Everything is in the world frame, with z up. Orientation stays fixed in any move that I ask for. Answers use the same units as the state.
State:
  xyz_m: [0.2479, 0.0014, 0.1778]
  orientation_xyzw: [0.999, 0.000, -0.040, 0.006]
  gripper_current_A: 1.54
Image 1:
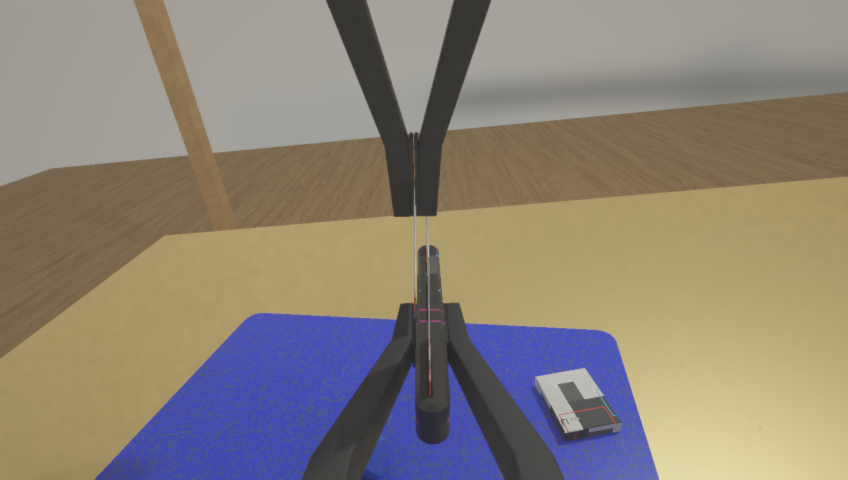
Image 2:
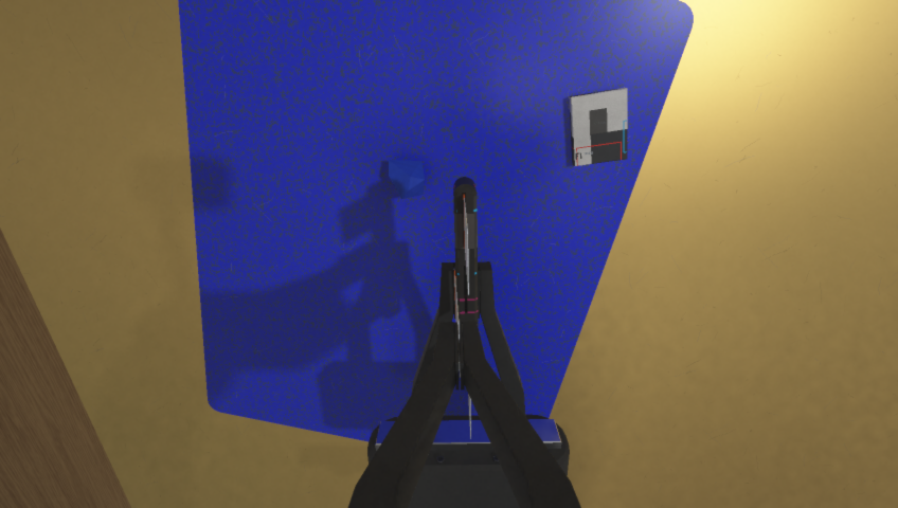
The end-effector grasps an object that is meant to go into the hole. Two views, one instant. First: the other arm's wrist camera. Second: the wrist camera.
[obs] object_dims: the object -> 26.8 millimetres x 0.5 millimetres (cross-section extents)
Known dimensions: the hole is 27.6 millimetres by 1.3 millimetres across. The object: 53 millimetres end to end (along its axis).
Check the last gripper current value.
1.54 A
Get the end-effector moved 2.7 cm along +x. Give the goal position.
[0.2749, 0.0014, 0.1778]
